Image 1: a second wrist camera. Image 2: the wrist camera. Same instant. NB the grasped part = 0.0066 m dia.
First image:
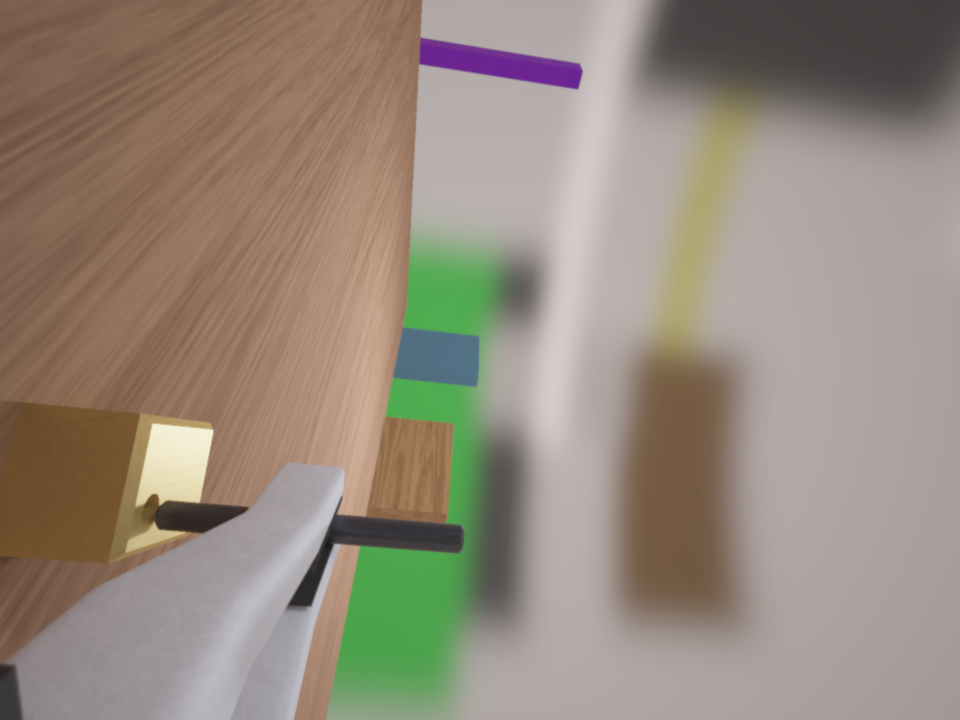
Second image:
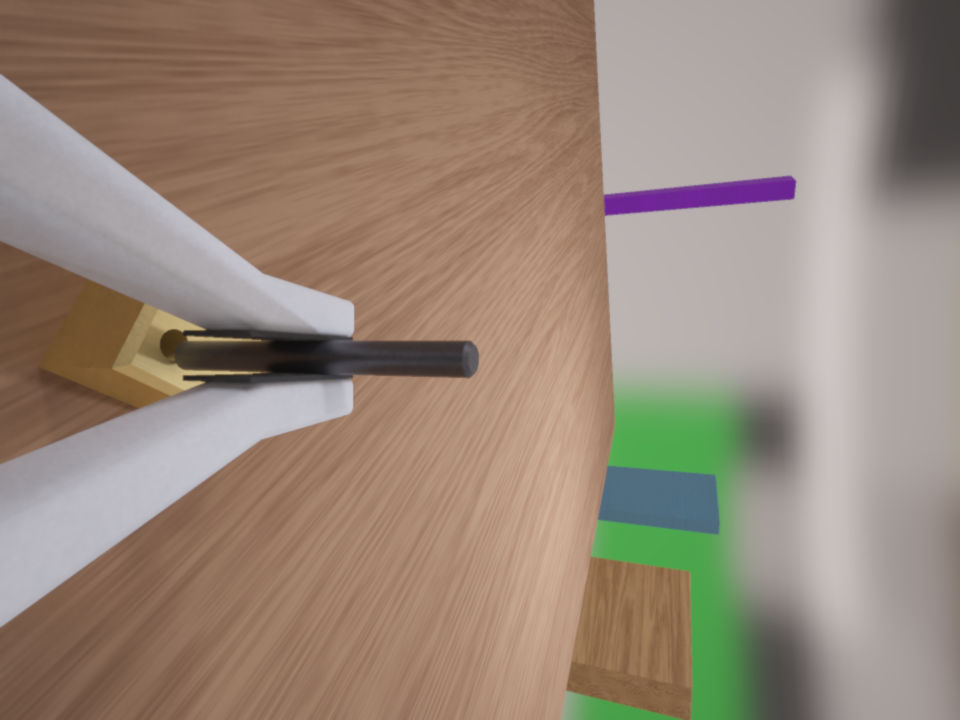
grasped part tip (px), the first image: (160, 514)
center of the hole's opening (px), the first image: (150, 509)
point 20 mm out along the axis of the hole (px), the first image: (244, 517)
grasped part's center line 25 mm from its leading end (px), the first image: (274, 523)
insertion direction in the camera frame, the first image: [-0.99, -0.11, -0.08]
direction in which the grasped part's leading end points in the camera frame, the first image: [-0.99, -0.11, -0.08]
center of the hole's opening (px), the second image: (174, 344)
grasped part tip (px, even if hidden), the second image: (185, 355)
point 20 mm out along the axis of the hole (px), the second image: (244, 344)
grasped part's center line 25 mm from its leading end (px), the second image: (274, 356)
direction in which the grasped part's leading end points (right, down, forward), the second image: [-0.93, -0.01, 0.36]
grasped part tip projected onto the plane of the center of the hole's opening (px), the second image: (181, 355)
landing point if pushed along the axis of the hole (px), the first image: (155, 514)
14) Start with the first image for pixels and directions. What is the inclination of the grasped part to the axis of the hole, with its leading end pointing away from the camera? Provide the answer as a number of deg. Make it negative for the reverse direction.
0
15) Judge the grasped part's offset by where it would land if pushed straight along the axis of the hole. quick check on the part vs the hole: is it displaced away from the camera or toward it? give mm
away from the camera, 2.8 mm
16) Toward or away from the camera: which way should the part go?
Toward the camera
